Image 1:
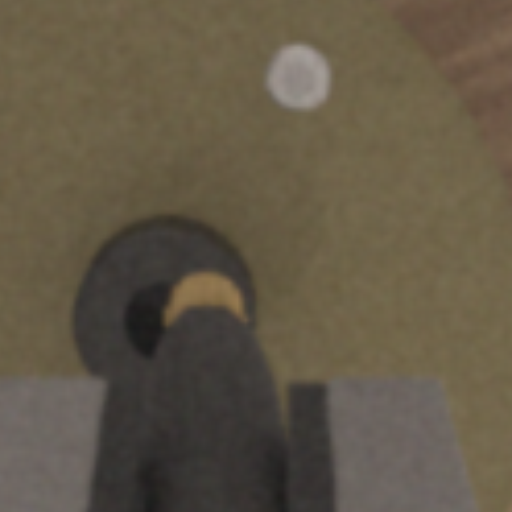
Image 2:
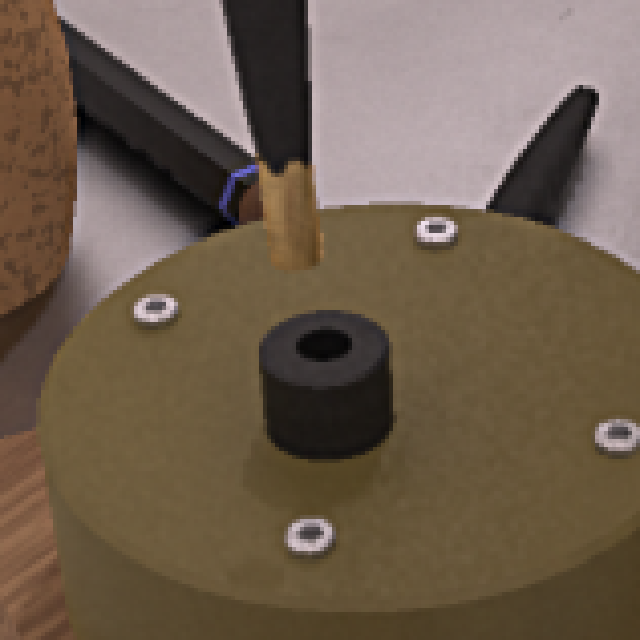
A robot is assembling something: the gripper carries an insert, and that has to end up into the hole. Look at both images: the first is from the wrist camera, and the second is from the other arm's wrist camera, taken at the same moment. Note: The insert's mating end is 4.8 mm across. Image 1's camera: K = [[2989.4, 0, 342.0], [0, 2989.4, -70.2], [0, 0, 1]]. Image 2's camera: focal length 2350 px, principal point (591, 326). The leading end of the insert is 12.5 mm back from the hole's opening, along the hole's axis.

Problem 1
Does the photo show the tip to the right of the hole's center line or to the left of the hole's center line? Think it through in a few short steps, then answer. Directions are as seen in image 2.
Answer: Tip at (297, 257), hole at (324, 345)
Gap along the axis ≈ 12.5 mm
Pushed straight in, it lands at (305, 368)
Its miss has a component of 20.3 px to the left
Scale that way ≈ 10.68 px/mm
Offset = 20.3 / 10.68 = 1.9 mm
Answer: Left
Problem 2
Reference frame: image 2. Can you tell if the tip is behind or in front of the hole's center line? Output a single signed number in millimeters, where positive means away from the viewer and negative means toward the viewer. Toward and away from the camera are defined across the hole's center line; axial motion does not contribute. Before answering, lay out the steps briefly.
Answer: Tip at (297, 257), hole at (324, 345)
Gap along the axis ≈ 12.5 mm
Pushed straight in, it lands at (305, 368)
Its miss has a component of 22.0 px toward the viewer
Scale that way ≈ 6.19 px/mm
Offset = 22.0 / 6.19 = 3.6 mm
Answer: -3.6
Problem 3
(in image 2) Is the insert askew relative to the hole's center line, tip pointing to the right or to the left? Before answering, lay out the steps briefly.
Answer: Tip at (297, 257)
20 mm back along its center line: (272, 62)
If it were straight, that would be at (282, 64)
The difference has a component of 9.9 px to the left
At about 11.76 px/mm, that's 9.9 / 11.76 = 0.8 mm
Its back end leans asin(0.8 / 20) = 2° that way, so its tip points to the right
Answer: Right
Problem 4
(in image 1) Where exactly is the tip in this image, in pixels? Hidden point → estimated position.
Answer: (205, 309)
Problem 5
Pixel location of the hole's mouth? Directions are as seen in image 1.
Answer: (163, 321)
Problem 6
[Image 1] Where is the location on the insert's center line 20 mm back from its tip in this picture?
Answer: (208, 373)
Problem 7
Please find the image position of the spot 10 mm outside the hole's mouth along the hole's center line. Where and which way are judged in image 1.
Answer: (158, 344)
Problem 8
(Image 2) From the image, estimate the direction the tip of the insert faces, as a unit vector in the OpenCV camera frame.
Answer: [0.04, 0.83, 0.56]
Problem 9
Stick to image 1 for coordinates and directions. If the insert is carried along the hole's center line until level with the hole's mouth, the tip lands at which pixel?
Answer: (209, 283)
